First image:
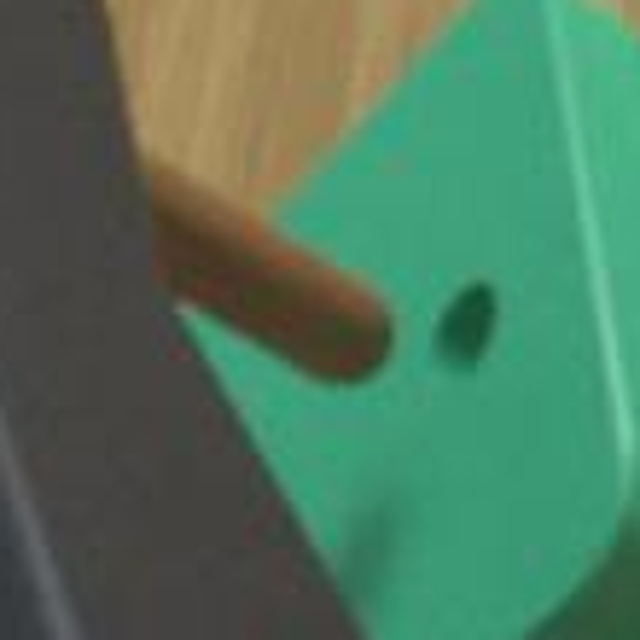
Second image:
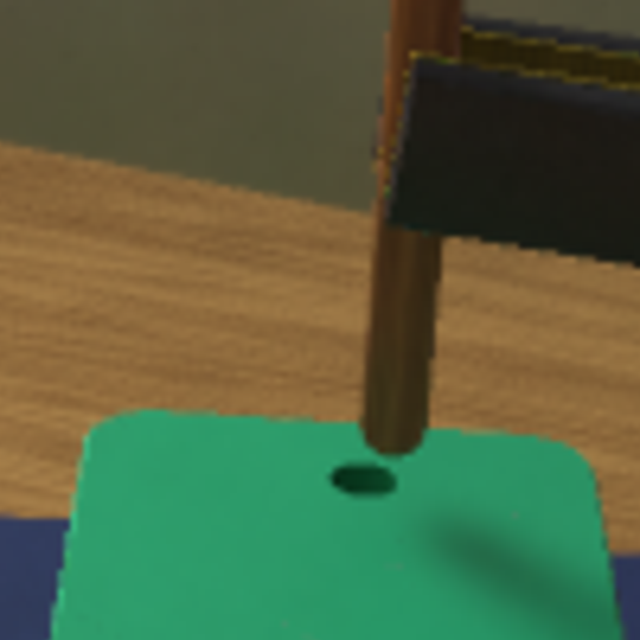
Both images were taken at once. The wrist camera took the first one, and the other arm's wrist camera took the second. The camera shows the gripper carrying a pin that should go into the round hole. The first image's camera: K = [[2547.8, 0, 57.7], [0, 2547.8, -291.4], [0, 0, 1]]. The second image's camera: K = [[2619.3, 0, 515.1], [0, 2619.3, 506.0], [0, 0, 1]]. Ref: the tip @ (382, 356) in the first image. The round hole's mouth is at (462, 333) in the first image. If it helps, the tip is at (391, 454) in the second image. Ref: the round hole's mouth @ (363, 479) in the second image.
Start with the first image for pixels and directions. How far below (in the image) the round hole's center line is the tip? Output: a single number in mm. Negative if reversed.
3.2
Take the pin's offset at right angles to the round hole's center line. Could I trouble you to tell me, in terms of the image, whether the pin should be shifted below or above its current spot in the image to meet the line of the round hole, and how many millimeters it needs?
Above, 3.2 mm
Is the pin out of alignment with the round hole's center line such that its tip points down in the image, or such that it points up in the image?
Down
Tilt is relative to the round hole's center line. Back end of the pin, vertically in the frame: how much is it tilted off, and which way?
4°, up
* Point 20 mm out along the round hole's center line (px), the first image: (178, 191)
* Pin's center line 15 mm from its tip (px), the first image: (178, 235)
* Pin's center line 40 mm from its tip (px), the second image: (424, 41)
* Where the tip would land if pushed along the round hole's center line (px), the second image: (387, 493)
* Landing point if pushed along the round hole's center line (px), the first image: (442, 385)
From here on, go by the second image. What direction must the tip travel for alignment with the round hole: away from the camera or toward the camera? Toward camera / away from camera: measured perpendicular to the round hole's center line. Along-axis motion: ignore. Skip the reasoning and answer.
Away
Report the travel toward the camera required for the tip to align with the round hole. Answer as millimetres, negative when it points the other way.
-2.2
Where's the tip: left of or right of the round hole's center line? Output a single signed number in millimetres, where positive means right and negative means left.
2.4
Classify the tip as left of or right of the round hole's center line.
Right
